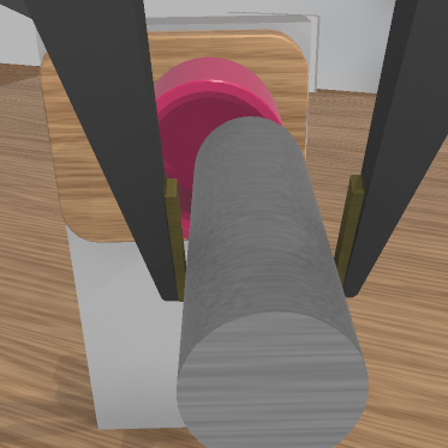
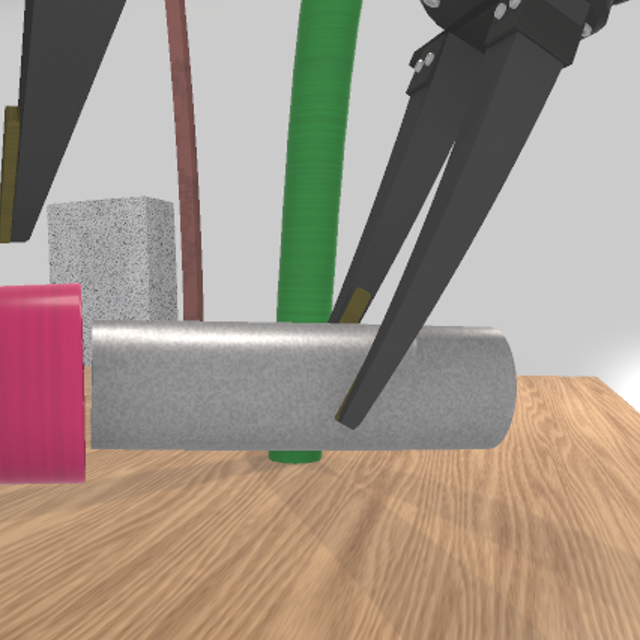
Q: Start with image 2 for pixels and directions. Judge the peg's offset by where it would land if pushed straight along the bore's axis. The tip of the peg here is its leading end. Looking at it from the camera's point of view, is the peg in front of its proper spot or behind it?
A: behind
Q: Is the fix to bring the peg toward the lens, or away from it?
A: Toward the lens, 11.0 mm.
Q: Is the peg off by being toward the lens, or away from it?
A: Away from the lens, 11.0 mm.
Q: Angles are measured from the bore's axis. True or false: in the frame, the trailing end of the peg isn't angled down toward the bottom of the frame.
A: False
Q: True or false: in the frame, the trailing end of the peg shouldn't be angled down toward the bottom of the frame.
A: True
